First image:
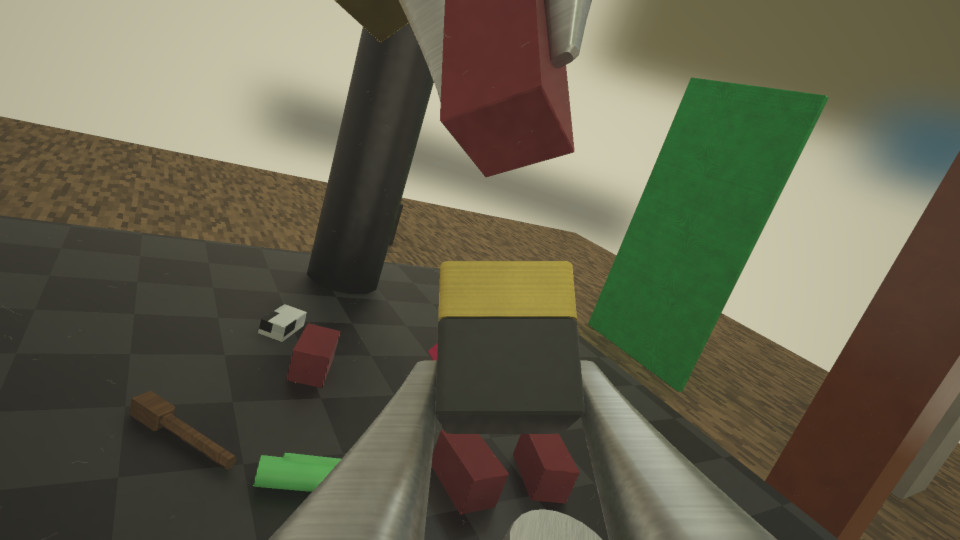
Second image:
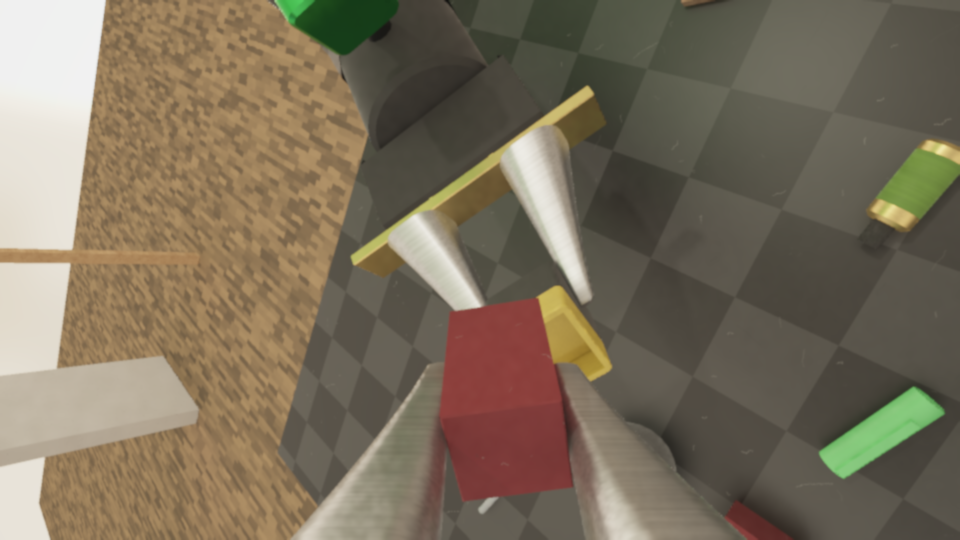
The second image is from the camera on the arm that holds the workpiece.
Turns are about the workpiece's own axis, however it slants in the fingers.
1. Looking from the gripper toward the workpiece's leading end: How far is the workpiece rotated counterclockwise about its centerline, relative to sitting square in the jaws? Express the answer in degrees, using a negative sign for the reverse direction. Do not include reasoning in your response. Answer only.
10
